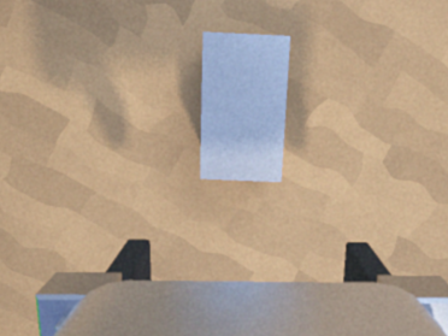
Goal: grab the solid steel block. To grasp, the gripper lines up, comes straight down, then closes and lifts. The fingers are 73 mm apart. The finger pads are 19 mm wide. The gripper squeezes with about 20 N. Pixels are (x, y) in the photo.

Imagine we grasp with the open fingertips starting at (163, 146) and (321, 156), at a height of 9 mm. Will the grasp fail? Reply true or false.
false
